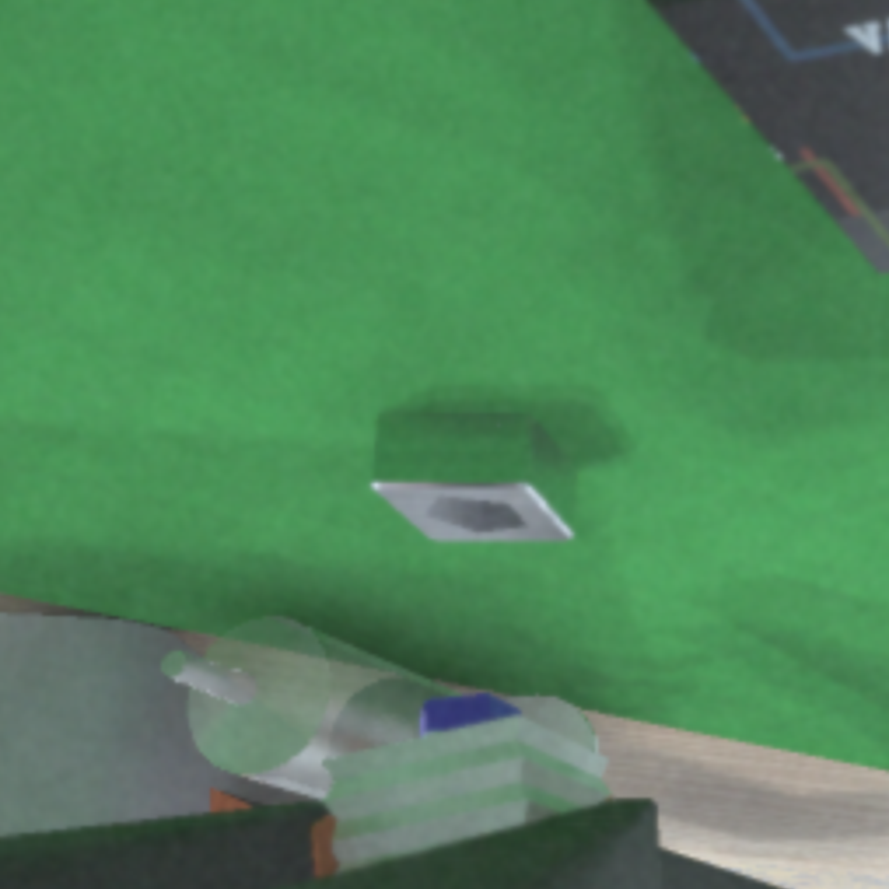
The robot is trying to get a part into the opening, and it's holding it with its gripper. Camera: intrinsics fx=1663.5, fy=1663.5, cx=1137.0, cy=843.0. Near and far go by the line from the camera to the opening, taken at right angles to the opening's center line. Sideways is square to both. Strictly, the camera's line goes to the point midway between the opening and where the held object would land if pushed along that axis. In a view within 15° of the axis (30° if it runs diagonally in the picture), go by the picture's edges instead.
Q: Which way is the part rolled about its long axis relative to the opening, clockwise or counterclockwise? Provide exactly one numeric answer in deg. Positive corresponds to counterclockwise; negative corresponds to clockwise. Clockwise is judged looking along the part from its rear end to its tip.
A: 10
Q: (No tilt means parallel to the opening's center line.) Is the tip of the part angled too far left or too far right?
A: Too far left
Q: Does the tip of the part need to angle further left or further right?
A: Further right
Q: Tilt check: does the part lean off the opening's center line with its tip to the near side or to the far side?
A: Far side
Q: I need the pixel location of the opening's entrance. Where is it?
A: (476, 514)
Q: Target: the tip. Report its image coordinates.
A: (466, 708)
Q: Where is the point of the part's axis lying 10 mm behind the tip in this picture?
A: (474, 796)
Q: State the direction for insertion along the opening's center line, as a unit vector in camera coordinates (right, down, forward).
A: [0.00, -0.98, 0.18]
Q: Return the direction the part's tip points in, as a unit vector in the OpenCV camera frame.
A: [-0.17, -0.96, 0.21]
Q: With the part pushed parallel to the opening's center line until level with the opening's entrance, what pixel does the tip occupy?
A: (480, 516)
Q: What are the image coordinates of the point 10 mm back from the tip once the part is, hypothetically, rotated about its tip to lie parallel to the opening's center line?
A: (459, 798)
